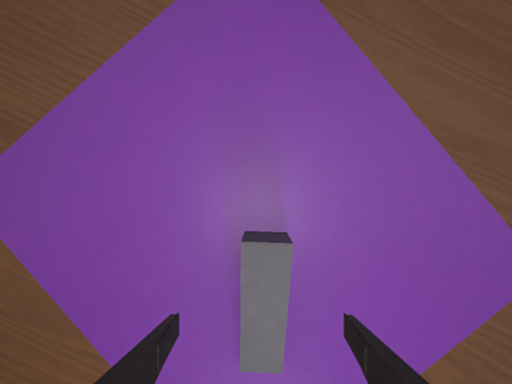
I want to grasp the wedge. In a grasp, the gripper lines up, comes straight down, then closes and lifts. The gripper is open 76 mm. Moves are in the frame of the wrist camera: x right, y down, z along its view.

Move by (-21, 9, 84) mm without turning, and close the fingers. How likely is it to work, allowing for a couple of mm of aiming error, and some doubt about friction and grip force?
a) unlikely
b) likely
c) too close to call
a

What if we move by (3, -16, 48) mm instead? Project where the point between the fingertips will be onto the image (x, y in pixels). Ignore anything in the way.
(264, 263)

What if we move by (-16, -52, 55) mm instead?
(234, 206)

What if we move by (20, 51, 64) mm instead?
(288, 356)

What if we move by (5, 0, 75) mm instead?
(266, 277)
